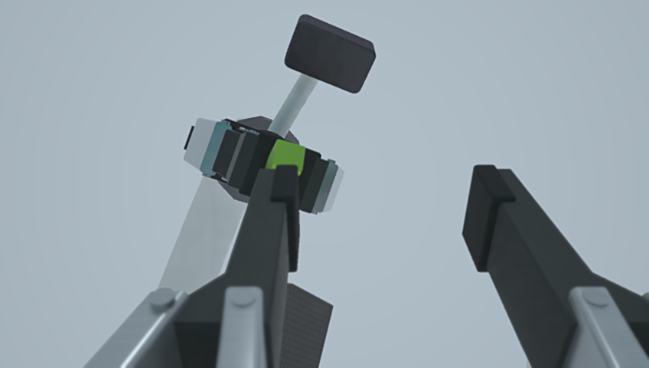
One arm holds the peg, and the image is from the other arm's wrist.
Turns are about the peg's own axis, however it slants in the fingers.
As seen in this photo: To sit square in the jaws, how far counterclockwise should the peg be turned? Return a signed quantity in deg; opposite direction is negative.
-6
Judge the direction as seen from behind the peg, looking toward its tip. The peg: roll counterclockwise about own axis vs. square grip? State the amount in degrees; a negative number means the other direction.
-6
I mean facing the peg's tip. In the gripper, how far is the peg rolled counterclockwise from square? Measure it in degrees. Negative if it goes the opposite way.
+6
